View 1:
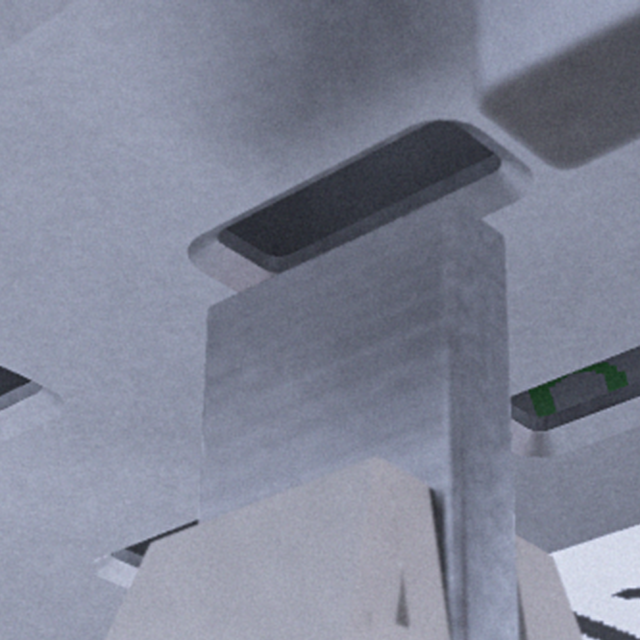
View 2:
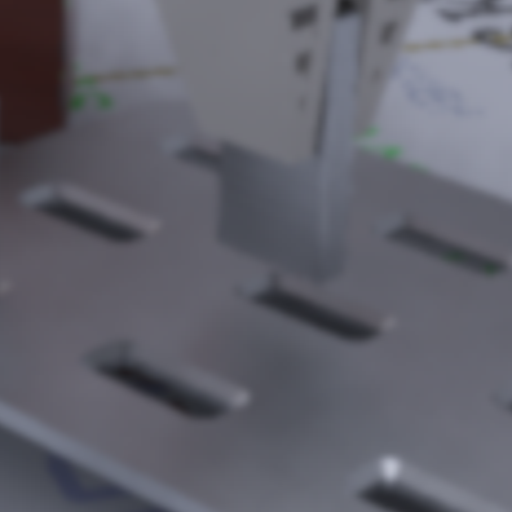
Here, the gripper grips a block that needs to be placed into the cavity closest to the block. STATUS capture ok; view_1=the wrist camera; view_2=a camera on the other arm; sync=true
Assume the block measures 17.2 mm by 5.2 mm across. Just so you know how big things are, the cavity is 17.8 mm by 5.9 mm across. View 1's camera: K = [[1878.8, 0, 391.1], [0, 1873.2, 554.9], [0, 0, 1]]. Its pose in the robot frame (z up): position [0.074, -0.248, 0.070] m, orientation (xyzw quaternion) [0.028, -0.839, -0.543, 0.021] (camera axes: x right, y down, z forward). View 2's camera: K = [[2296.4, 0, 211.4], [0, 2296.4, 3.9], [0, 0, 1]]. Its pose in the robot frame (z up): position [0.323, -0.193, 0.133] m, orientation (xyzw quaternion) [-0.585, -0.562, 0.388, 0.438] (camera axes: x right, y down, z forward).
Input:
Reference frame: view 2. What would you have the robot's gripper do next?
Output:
Move the block 0.5 cm right and 0.1 cm away from the camera. Then slide it straight in.
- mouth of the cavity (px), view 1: (355, 219)
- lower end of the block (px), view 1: (351, 274)
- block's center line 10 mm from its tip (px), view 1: (350, 440)
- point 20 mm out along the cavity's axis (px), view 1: (354, 535)
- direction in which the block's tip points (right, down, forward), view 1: [0.00, -0.91, 0.41]
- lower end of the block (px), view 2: (279, 257)
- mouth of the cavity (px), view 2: (314, 306)
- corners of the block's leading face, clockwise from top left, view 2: (213, 241), (242, 229), (347, 273), (319, 286)
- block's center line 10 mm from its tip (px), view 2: (283, 181)
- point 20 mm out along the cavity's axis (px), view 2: (322, 155)
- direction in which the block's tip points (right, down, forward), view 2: [-0.04, 0.95, 0.32]
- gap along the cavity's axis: 0.7 cm
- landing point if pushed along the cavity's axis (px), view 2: (276, 307)
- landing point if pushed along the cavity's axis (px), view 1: (351, 170)
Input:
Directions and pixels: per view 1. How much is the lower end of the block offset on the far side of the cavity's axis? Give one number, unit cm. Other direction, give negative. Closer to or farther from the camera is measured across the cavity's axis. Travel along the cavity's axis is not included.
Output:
-0.5
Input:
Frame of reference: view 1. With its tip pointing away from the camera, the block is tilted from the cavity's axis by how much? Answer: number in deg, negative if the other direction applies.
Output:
0
